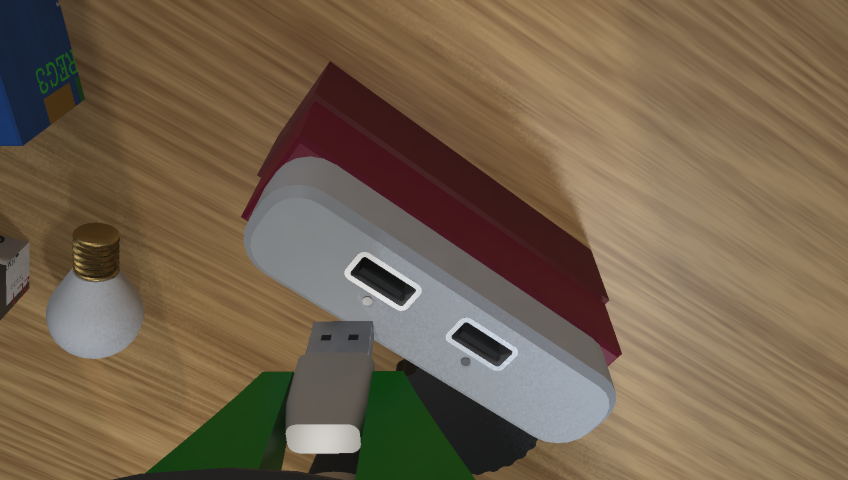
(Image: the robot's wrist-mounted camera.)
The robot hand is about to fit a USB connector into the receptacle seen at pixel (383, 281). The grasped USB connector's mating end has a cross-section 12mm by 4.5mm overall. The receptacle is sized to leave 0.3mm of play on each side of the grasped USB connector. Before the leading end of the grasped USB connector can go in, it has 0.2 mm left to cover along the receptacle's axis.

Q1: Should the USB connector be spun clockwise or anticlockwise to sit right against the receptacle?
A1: clockwise

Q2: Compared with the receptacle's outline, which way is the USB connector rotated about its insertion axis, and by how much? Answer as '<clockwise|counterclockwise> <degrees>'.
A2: counterclockwise 38

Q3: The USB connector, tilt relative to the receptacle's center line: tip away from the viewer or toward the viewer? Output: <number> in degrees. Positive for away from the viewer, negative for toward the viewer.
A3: 0

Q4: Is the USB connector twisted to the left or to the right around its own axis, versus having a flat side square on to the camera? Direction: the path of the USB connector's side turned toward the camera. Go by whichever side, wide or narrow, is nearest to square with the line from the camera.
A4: left

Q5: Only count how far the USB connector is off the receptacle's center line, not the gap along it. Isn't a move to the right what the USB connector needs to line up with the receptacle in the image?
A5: Yes

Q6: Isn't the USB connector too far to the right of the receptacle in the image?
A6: No

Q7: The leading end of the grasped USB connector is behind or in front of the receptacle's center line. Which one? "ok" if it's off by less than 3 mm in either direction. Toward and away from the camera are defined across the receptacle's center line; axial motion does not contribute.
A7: behind

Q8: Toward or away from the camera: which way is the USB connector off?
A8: Away from the camera

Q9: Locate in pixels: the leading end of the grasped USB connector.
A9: (343, 329)

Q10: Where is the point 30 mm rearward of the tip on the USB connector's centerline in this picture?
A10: (323, 436)

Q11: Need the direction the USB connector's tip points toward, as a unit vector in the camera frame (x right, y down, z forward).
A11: [0.01, -0.49, 0.87]

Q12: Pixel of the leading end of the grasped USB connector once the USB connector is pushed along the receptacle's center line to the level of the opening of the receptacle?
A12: (344, 329)

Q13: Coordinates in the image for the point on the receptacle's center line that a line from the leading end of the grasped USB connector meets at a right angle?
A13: (383, 282)
